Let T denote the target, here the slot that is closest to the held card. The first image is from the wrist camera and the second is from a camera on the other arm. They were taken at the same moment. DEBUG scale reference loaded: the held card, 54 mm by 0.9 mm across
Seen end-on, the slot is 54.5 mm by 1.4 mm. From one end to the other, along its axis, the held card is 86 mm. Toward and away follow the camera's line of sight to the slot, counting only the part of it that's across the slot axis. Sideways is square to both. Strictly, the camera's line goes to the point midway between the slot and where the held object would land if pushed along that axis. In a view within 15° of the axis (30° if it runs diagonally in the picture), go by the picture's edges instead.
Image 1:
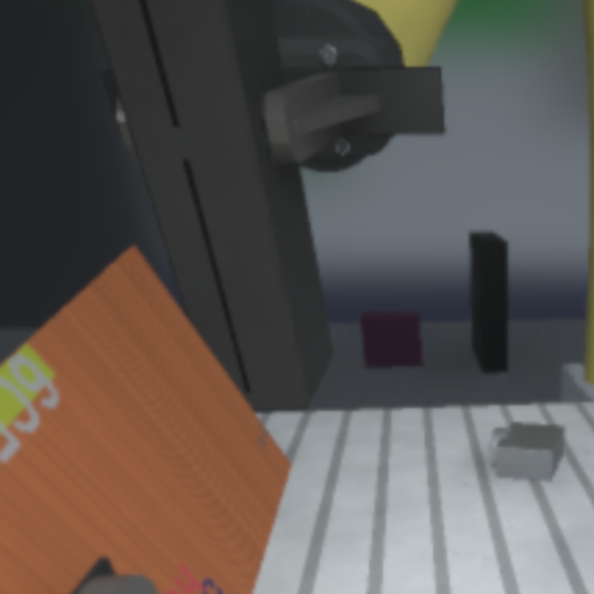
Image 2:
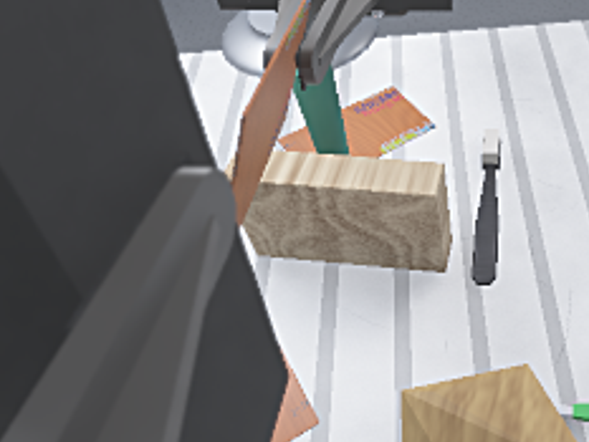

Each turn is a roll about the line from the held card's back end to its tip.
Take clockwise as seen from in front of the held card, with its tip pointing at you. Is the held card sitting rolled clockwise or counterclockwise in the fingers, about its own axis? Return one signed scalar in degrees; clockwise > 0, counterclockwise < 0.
20
